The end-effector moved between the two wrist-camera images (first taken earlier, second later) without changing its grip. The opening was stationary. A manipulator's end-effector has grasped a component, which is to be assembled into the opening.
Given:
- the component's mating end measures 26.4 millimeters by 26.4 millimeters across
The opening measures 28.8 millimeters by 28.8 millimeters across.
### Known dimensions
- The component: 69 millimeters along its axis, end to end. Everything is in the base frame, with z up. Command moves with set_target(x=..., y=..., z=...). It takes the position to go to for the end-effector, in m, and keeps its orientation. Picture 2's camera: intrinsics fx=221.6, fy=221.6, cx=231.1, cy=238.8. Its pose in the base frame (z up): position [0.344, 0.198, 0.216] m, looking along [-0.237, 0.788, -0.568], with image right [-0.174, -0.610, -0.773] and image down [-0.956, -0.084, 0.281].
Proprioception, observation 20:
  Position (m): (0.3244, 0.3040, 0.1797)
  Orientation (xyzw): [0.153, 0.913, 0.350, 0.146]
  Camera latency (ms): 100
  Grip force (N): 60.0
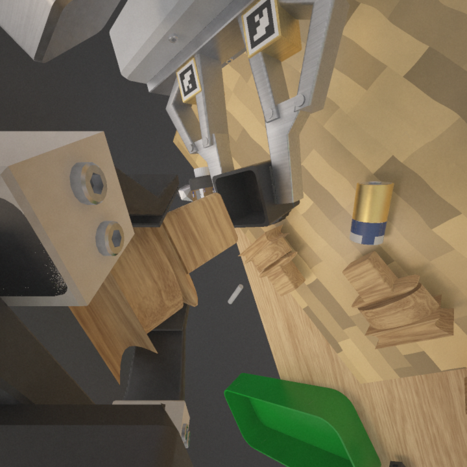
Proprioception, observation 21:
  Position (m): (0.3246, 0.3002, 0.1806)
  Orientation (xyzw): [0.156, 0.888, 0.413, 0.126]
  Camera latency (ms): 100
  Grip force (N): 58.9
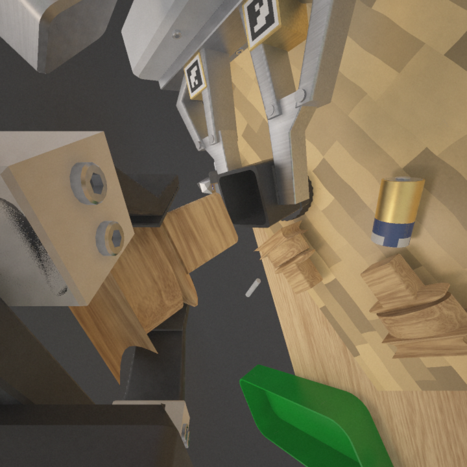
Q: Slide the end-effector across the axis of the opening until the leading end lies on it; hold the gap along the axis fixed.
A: set_target(x=0.3299, y=0.2953, z=0.1810)

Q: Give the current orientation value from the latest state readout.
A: [0.156, 0.888, 0.413, 0.126]

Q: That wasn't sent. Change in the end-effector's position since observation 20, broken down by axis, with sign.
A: (0.0002, -0.0038, 0.0009)
